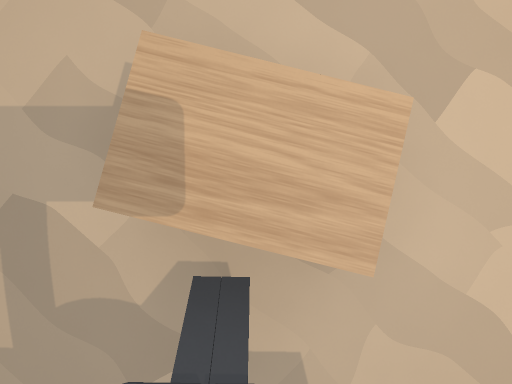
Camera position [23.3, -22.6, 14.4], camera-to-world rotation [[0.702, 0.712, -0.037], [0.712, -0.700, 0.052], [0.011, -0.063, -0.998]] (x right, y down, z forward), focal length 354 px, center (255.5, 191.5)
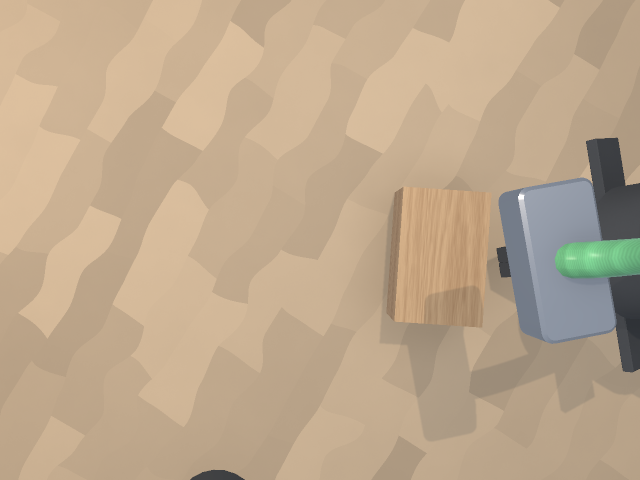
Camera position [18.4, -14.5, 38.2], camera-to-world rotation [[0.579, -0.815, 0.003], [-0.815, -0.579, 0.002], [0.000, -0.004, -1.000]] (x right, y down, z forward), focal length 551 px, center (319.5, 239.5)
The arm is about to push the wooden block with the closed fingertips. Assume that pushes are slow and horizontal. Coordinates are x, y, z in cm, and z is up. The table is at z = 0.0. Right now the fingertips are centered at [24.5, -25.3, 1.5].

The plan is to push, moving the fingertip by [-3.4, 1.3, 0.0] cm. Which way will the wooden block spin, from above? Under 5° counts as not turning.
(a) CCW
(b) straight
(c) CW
c

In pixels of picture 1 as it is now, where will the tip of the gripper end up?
[182, 199]

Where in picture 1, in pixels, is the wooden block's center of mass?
[254, 161]

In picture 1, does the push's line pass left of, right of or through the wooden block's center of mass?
Left of it

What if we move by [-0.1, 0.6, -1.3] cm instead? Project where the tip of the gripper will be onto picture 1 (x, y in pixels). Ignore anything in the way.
[233, 271]

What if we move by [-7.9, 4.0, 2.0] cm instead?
[134, 34]
